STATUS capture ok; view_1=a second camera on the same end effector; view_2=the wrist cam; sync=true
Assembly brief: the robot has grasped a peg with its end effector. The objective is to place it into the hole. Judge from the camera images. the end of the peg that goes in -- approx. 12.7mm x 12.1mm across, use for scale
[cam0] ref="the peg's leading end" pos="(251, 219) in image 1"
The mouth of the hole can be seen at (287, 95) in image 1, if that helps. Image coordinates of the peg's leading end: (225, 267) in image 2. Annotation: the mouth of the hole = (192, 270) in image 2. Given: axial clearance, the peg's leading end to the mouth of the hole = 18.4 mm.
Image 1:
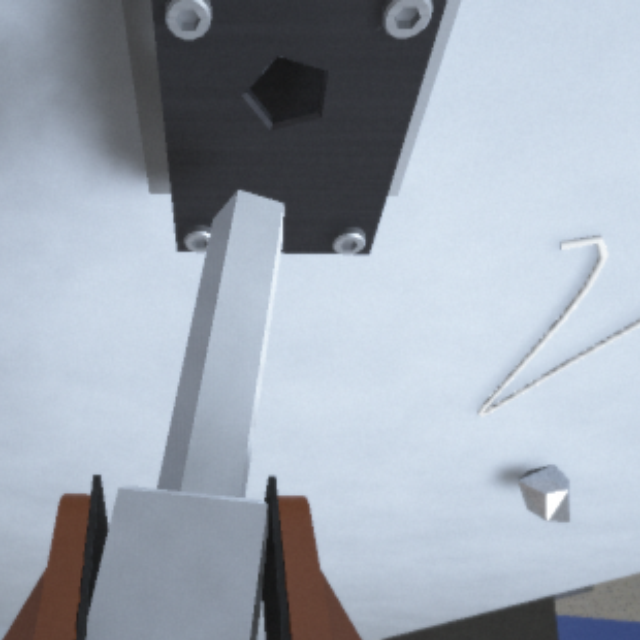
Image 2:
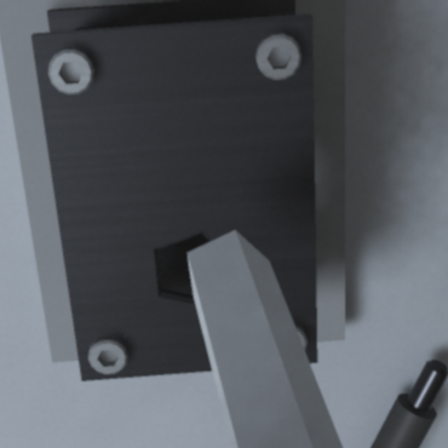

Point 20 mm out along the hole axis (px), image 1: (285, 191)
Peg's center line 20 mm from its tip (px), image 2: (249, 344)
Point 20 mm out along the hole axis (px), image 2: (195, 324)
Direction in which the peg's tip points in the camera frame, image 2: [-0.16, -0.56, 0.81]
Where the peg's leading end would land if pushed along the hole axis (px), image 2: (219, 223)
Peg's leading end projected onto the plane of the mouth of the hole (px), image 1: (254, 135)
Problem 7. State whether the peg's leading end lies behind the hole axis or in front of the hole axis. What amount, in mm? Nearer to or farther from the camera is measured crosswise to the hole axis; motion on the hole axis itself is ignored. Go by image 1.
8.1 mm behind
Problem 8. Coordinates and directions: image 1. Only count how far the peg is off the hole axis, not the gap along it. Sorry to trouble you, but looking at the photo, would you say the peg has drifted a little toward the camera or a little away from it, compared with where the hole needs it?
away
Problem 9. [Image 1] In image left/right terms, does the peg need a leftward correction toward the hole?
No
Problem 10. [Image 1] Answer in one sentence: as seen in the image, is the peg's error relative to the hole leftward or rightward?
Its error is leftward.
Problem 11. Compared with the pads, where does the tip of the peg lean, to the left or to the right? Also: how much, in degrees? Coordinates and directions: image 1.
9.2 degrees right
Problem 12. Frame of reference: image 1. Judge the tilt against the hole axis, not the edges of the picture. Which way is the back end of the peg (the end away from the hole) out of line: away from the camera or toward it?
Toward it
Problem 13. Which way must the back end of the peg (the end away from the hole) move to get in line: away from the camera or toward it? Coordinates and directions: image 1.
Away from the camera
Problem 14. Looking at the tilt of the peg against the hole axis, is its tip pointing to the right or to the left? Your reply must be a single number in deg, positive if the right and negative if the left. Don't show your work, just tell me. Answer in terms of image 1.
+5.4
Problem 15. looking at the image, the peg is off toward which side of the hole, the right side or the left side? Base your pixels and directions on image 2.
the right side
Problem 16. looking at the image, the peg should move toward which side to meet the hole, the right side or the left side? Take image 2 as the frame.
the left side
